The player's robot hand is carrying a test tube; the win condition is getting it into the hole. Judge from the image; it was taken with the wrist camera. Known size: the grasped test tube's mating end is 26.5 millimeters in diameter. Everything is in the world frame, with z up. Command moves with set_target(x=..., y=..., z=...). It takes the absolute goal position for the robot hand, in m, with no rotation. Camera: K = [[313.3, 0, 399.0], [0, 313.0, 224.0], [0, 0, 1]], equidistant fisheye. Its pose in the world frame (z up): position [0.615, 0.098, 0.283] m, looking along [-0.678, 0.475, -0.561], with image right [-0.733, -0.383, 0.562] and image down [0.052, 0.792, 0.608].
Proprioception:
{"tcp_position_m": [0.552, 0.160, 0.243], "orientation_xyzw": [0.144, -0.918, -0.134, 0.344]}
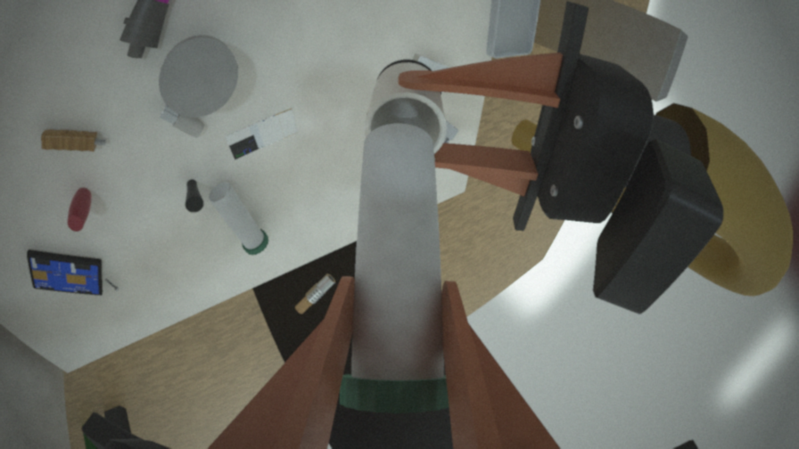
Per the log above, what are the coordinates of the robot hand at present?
[0.552, 0.160, 0.243]
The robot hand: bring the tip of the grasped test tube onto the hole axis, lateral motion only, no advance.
set_target(x=0.551, y=0.159, z=0.244)
